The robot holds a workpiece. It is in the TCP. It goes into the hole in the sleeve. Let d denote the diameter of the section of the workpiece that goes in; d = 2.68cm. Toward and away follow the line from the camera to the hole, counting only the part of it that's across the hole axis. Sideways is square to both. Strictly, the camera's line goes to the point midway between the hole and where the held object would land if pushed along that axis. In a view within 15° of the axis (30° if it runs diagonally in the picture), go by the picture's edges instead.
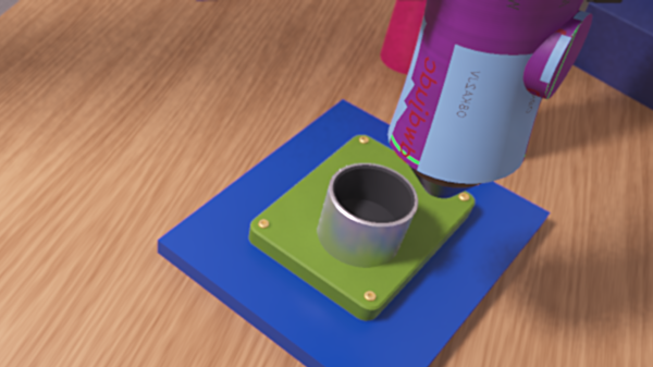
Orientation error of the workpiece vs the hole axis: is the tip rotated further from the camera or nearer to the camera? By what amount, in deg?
Nearer, 2°
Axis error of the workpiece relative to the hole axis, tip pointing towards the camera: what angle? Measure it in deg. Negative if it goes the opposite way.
2
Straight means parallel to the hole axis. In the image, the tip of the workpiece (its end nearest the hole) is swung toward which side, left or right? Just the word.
right
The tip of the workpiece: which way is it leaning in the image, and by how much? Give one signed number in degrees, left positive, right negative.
-6°
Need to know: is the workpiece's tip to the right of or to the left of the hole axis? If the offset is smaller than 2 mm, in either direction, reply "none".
Right
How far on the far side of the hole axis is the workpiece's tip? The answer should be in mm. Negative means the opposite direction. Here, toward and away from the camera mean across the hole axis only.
-19.9
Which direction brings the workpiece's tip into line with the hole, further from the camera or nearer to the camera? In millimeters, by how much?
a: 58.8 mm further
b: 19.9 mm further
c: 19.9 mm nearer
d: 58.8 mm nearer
b
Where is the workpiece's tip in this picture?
(440, 187)
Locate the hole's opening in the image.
(373, 192)
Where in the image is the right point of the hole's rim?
(411, 206)
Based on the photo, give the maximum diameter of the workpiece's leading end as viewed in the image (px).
35 px
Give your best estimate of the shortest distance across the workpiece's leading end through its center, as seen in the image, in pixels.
21 px
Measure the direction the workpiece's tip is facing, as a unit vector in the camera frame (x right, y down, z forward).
[0.03, 0.68, 0.74]
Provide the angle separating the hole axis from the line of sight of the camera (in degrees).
48°
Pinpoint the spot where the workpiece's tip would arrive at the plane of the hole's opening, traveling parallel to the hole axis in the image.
(412, 246)
